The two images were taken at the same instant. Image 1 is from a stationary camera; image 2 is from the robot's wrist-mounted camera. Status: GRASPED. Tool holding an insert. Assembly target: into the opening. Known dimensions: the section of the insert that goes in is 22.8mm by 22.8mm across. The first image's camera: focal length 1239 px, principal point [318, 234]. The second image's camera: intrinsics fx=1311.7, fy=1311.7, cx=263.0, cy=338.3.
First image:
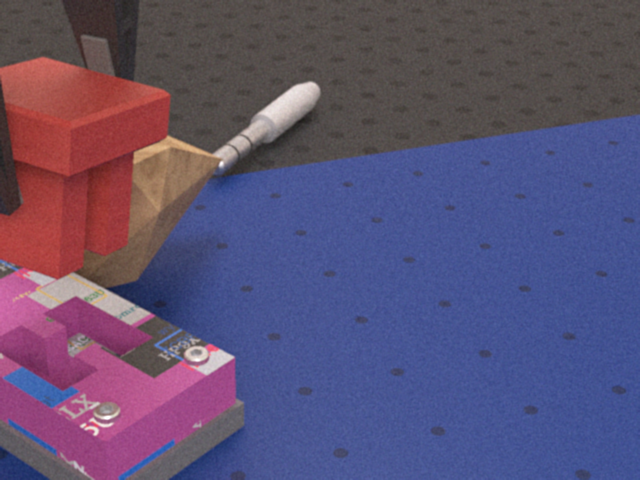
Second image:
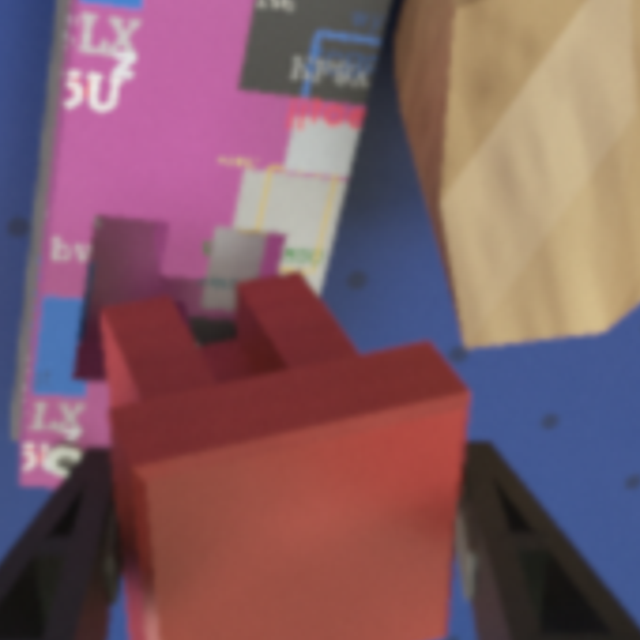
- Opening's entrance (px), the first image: [69, 340]
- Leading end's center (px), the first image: [48, 248]
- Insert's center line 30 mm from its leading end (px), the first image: [54, 106]
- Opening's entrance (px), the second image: [177, 308]
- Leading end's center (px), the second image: [204, 370]
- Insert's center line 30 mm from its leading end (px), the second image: [295, 540]
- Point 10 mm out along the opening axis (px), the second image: [186, 349]
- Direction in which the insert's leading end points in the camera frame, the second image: [-0.33, -0.53, 0.78]
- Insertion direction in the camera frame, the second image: [-0.16, -0.53, 0.83]
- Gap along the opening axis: 20.8 mm
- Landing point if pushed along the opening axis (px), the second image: [184, 280]
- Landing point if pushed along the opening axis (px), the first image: [57, 332]
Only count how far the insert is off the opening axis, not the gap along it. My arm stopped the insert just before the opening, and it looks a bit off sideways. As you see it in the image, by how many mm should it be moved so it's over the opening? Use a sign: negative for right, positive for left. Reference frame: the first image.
-2.3 mm
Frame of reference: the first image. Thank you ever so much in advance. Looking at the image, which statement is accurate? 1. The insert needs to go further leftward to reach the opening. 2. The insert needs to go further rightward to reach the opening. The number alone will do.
2
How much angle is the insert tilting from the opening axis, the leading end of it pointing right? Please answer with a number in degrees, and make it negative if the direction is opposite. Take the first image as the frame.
-8
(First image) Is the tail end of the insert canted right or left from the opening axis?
Right
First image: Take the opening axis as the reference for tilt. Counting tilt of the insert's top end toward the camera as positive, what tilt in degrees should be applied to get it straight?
6°
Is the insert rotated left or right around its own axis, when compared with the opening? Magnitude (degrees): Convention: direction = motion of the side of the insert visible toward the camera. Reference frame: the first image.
Right, 12°
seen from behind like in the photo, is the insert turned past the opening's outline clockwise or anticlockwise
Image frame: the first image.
anticlockwise
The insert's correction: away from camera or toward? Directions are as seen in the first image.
Toward the camera.
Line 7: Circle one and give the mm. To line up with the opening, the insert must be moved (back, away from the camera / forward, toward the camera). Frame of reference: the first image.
Forward, toward the camera, 3.5 mm
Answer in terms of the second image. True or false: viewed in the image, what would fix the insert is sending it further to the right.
False
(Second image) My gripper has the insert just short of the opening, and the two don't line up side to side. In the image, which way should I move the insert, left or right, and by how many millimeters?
Left, 1.7 mm
